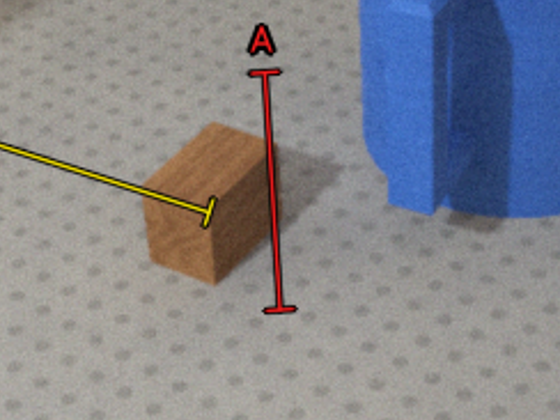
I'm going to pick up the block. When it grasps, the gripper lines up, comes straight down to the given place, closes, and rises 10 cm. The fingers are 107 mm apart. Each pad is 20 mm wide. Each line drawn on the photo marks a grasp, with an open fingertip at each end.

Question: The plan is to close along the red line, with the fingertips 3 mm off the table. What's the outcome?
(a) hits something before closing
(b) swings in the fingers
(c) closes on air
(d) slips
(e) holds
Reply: d
